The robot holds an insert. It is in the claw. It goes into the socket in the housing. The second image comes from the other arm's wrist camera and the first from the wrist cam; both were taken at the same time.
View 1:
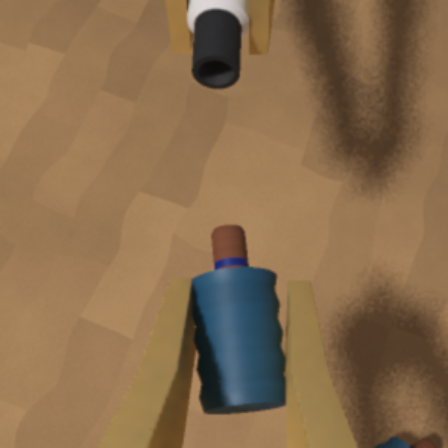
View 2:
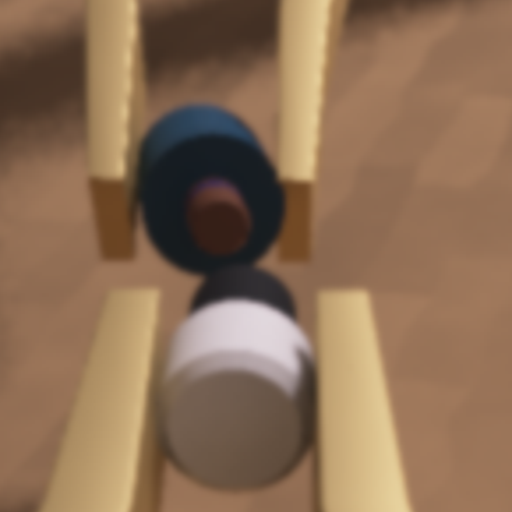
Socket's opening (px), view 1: [215, 73]
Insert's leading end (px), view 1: [227, 230]
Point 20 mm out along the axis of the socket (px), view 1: [212, 156]
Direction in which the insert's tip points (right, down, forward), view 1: [-0.10, -0.98, 0.16]
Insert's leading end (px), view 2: [220, 226]
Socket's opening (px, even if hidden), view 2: [242, 315]
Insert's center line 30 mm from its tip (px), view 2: [201, 175]
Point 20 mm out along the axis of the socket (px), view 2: [248, 242]
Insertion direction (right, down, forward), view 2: [0.00, 0.48, -0.88]
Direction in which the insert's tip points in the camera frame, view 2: [0.12, 0.37, -0.92]
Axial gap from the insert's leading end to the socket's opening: 34.6 mm
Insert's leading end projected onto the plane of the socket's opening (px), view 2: [206, 348]
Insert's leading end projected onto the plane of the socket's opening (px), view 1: [233, 84]
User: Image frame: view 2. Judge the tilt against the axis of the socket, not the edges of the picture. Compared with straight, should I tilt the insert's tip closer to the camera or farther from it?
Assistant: Farther from the camera.
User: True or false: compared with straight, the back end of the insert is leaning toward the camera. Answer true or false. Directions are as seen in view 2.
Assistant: false
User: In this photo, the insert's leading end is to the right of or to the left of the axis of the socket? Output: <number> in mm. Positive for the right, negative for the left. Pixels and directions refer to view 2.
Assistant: -3.2
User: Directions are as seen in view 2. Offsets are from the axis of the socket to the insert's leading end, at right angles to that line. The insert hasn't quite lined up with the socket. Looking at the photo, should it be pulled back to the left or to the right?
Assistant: It should be pulled back to the right.
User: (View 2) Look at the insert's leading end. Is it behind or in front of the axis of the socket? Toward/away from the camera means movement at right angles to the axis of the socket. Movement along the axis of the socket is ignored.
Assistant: Behind
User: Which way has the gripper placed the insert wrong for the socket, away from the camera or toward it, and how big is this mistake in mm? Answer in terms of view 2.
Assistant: Away from the camera, 3.8 mm.
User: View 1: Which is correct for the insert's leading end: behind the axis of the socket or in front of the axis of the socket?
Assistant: Behind
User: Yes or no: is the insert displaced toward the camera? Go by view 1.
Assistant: No
